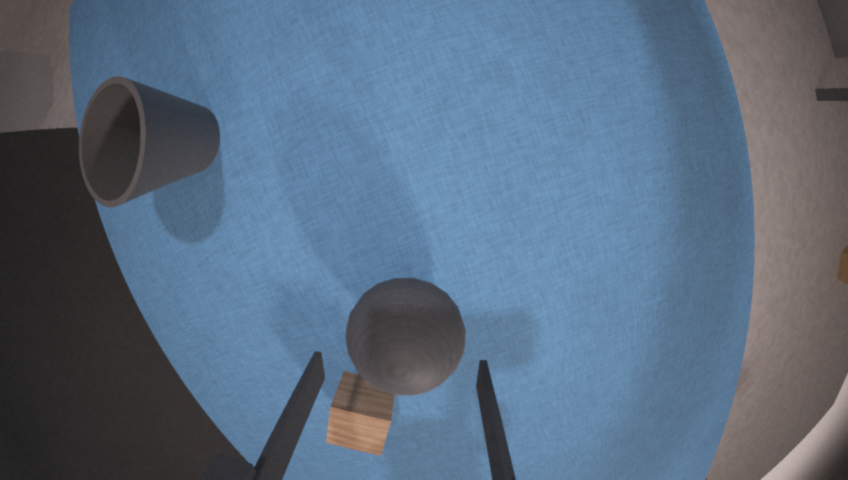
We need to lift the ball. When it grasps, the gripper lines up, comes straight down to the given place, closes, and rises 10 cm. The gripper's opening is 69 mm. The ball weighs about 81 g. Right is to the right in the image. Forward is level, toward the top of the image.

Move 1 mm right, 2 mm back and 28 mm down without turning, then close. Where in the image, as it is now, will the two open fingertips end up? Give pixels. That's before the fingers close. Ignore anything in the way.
(341, 336) and (473, 342)

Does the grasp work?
Yes.
